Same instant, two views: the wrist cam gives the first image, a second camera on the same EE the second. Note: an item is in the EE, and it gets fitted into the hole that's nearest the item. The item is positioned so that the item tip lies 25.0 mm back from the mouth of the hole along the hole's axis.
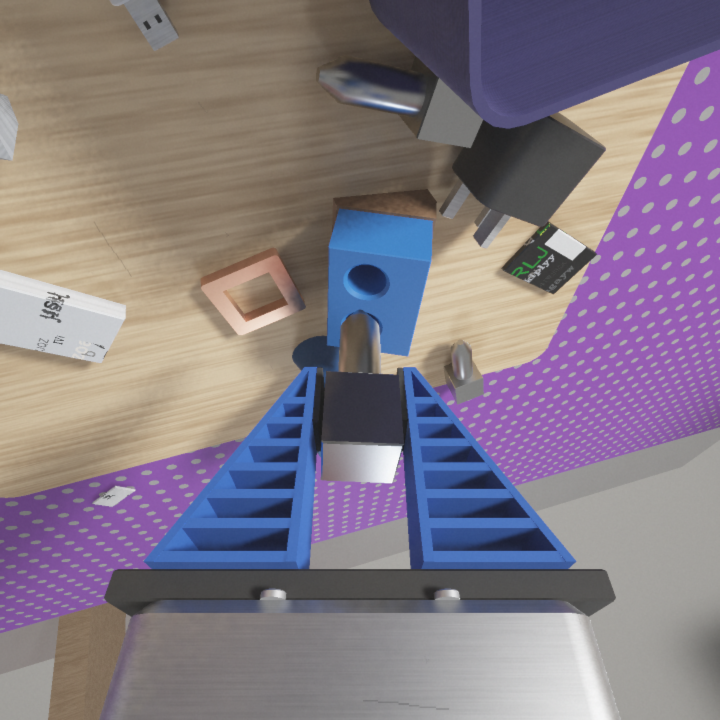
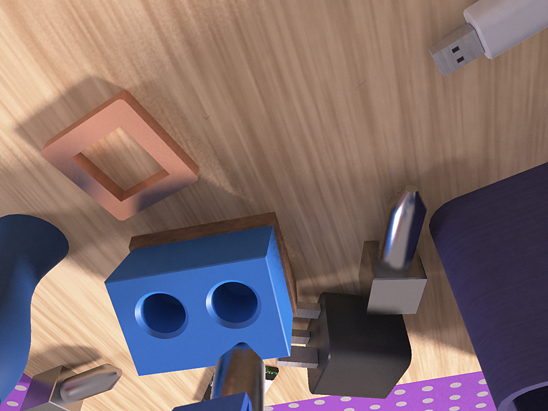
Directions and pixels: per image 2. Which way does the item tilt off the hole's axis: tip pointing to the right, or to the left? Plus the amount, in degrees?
left, 5°
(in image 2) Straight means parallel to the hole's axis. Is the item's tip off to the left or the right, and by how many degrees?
The left, 5°
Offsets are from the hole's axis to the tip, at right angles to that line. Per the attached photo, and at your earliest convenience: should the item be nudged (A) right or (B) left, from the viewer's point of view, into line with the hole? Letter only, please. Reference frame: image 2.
B
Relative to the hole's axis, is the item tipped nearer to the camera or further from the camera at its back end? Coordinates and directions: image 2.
further
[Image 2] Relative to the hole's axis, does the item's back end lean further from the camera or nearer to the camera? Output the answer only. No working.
further
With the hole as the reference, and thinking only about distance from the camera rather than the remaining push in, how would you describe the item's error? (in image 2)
Closer to the camera than the target
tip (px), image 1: (359, 314)
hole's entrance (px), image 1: (366, 282)
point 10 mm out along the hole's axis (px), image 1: (363, 299)
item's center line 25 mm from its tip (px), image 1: (359, 367)
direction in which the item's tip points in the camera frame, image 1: [0.00, -0.74, 0.67]
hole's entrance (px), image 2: (233, 304)
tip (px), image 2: (242, 347)
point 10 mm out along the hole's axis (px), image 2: (228, 321)
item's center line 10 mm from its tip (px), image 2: (239, 374)
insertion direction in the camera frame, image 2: [0.07, -0.33, 0.94]
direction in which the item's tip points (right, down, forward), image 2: [0.00, -0.43, 0.90]
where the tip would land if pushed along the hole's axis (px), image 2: (252, 301)
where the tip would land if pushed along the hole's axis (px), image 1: (367, 269)
